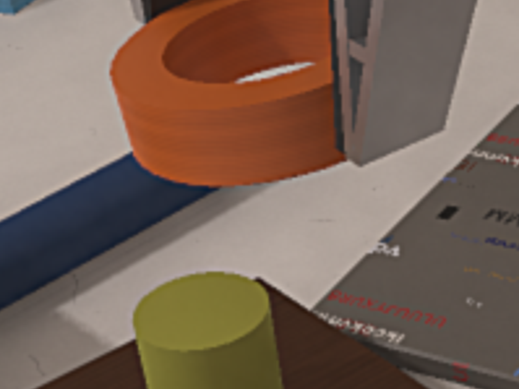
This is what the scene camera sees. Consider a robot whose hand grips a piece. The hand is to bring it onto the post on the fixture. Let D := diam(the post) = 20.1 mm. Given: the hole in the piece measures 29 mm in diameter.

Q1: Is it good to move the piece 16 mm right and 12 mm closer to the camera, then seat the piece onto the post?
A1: No. That move goes the wrong way. Swing the piece's rear end 5 degrees right and 3 degrees closer to the camera, pivoting on its leading end. Shift the piece 16 mm left and 12 mm closer to the camera. Then slide it straight on.
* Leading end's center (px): (282, 108)
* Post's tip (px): (200, 309)
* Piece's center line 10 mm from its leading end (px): (267, 39)
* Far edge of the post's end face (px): (196, 273)
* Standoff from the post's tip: 23 mm
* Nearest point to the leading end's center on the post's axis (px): (172, 166)
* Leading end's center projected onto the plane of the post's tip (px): (301, 250)
